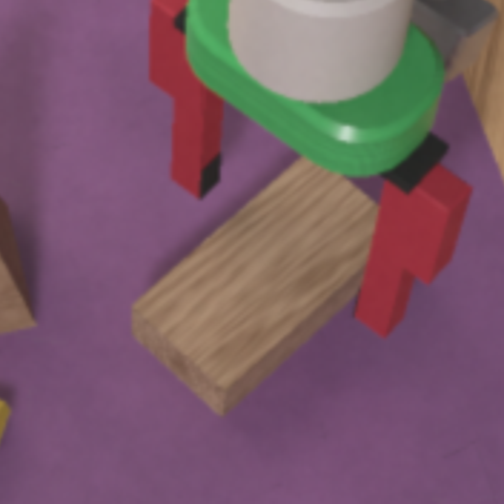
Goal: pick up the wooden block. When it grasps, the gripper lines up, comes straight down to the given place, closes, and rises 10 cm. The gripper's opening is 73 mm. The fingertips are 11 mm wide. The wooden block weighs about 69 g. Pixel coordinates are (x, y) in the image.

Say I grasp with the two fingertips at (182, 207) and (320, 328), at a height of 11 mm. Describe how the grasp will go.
It's held firmly, and lifts cleanly.
